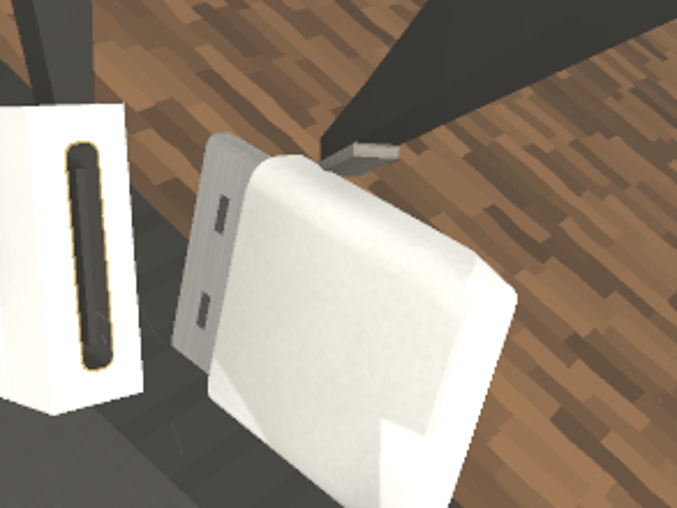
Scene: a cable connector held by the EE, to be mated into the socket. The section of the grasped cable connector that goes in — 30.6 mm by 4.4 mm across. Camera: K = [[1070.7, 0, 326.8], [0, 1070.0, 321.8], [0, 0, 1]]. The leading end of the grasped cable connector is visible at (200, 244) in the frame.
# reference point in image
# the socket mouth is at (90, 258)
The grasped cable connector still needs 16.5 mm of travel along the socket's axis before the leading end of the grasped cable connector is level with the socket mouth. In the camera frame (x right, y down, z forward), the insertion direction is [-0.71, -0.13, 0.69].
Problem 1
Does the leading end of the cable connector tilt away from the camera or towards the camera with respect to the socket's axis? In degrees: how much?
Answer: towards, 5 degrees

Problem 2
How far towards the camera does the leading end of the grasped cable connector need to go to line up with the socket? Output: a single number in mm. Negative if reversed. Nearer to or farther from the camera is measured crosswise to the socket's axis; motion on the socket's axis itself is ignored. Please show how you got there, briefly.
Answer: Leading end at (200, 244), socket at (90, 258)
Gap along the axis ≈ 16.5 mm
Pushed straight in, it lands at (126, 235)
Its miss has a component of 32.8 px away from the camera
Scale that way ≈ 6.11 px/mm
Offset = 32.8 / 6.11 = 5.4 mm
Answer: 5.4

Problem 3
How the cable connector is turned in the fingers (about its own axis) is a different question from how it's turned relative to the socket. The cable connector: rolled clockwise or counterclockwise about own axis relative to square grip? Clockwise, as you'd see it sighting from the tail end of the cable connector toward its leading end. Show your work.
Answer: Across its leading end, its midline runs from (181, 345) to (220, 132)
Square in the fingers, that would run from (162, 347) to (241, 133)
So it's rolled about 13° counterclockwise
Answer: counterclockwise
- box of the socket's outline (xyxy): [67, 143, 111, 369]
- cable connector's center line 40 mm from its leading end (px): (426, 399)
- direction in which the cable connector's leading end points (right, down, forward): [-0.68, -0.46, 0.57]
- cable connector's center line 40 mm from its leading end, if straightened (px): (443, 272)
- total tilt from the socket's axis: 21 degrees
